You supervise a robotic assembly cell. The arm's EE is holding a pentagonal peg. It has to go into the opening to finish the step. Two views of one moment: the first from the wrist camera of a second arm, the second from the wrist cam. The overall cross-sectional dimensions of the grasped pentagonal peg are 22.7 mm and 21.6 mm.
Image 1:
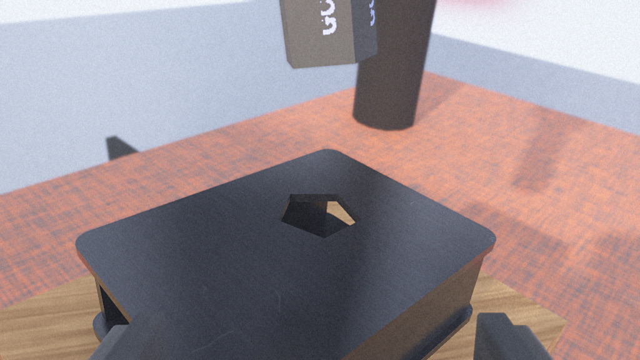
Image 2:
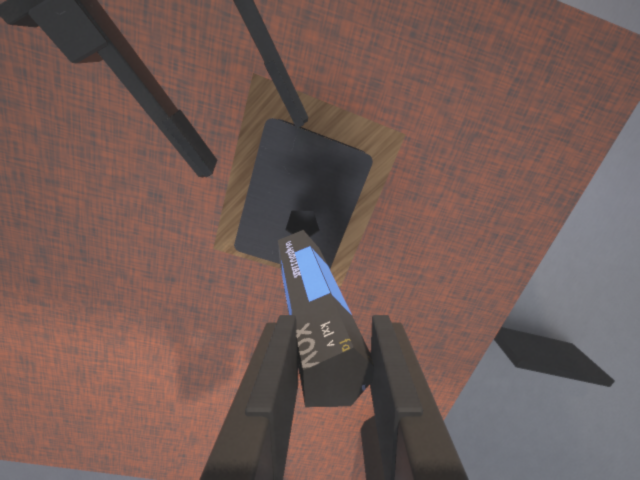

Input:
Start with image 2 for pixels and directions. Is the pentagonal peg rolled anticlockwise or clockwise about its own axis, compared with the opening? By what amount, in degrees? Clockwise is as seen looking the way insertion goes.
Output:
20° anticlockwise
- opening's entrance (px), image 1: (318, 212)
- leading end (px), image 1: (329, 59)
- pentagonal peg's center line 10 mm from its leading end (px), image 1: (325, 15)
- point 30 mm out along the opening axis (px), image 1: (327, 114)
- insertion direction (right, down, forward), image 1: [-0.08, 0.86, 0.50]
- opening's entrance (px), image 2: (302, 224)
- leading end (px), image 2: (297, 250)
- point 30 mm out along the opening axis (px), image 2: (298, 241)
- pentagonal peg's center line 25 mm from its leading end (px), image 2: (304, 274)
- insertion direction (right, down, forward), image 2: [-0.03, -0.37, 0.93]
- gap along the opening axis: 44.4 mm
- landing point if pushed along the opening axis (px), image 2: (303, 223)
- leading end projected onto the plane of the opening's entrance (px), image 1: (315, 213)
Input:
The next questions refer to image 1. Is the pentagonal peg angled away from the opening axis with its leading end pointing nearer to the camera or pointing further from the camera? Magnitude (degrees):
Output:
7° nearer
